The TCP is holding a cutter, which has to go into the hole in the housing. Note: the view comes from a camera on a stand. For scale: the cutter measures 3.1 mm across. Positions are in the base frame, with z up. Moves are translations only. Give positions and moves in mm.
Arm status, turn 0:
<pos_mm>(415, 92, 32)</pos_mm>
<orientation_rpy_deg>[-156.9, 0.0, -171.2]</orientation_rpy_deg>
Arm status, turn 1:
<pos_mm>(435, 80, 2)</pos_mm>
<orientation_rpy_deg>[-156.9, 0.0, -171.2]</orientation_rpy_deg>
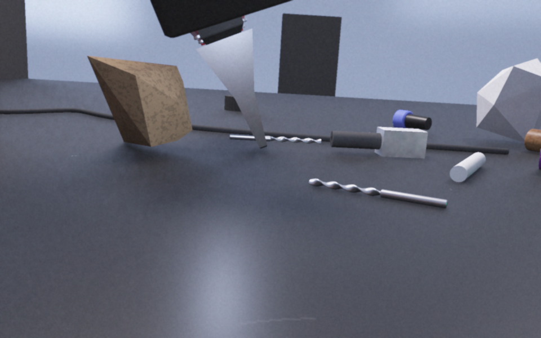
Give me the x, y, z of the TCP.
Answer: (435, 80, 2)
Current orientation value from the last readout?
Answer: [-156.9, 0.0, -171.2]
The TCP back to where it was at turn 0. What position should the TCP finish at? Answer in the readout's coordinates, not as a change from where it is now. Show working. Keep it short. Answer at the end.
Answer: Now at (435, 80, 2)
Move by (-20, 12, 30)
x: 435 - 20 = 415
y: 80 + 12 = 92
z: 2 + 30 = 32
Final answer: (415, 92, 32)
